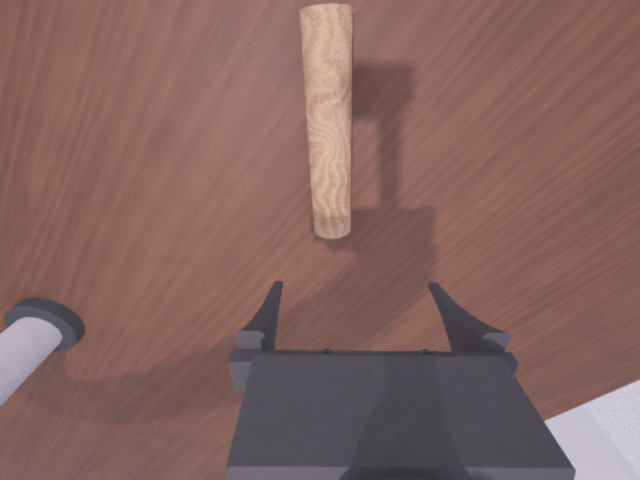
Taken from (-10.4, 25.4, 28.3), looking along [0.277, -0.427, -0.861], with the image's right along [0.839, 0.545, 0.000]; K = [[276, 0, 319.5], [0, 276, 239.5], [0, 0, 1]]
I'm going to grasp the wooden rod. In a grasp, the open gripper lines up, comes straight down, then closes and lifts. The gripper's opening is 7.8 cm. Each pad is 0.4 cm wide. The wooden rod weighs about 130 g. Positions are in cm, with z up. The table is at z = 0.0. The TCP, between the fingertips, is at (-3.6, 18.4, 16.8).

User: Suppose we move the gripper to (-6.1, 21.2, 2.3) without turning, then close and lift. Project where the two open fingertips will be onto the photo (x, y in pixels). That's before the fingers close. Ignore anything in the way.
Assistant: (291, 150) and (376, 151)

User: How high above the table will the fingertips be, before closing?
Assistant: 2.3 cm

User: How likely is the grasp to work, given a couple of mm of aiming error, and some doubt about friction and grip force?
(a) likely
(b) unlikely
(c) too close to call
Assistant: a

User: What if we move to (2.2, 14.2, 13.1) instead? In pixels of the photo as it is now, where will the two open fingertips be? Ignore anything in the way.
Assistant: (327, 320) and (428, 320)

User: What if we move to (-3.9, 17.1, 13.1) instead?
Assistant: (276, 259) and (393, 260)

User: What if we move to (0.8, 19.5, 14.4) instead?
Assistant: (356, 277) and (478, 278)

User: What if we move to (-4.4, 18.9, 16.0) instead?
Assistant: (276, 263) and (419, 264)
